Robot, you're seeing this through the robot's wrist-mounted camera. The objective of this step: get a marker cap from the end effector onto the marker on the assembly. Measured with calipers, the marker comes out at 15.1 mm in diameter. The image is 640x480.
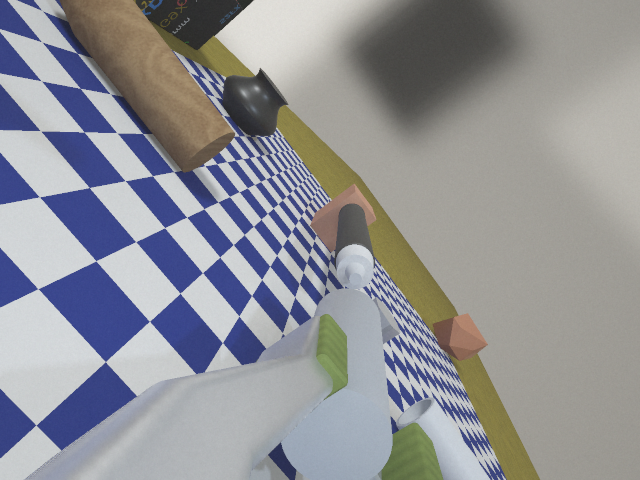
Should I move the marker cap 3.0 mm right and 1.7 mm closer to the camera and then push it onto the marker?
Not yet. Tilt the marker cap's back end 2° right and 2° farther from the camera, pivoting on its leading end. Then make that move, and slide it straight on.
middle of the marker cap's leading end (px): (347,319)
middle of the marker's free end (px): (355,279)
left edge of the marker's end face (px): (349,279)
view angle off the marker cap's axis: 23°
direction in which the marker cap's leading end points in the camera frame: [0.10, -0.20, 0.97]
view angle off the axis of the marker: 19°
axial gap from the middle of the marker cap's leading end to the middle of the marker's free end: 29.8 mm
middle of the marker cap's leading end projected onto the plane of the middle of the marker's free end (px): (347,283)
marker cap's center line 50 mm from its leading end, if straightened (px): (347,443)
